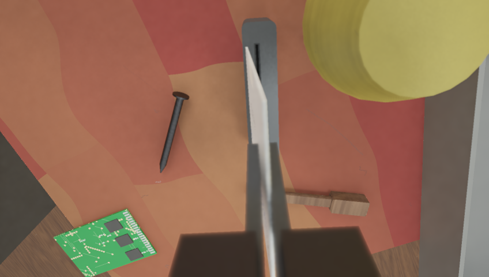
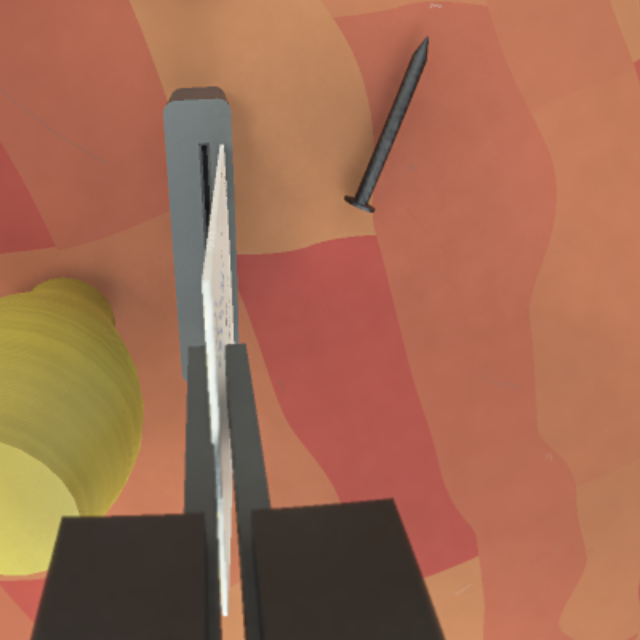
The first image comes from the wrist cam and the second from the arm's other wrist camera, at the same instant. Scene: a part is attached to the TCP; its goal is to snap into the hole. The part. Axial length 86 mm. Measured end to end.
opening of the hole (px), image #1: x=259, y=102
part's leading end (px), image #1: x=250, y=104
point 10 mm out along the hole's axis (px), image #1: x=260, y=108
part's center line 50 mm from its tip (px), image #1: x=258, y=147
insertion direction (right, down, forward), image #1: [0.01, -0.39, 0.92]
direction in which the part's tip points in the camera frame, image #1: [-0.04, -0.39, 0.92]
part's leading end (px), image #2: x=228, y=253
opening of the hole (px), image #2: x=210, y=254
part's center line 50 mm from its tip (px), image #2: x=224, y=349
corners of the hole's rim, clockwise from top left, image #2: x=201, y=150, x=207, y=149, x=216, y=347, x=212, y=347
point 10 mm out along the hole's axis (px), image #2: x=210, y=268
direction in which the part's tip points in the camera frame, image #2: [0.08, -0.45, 0.89]
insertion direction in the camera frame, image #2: [0.03, -0.45, 0.89]
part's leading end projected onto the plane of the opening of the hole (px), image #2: x=227, y=251
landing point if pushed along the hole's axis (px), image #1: x=250, y=103

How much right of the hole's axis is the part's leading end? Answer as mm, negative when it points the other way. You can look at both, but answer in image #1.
-4

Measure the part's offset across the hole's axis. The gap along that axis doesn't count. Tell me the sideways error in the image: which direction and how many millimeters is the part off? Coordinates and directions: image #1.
Left, 4 mm

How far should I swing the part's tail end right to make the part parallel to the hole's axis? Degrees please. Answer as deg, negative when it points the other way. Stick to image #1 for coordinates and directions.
-3

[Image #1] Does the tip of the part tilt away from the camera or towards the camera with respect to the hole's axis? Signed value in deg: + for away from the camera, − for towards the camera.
0

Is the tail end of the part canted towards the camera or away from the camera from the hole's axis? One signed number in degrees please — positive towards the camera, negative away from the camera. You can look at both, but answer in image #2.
0

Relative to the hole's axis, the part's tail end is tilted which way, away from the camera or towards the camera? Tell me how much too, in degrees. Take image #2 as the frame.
0°
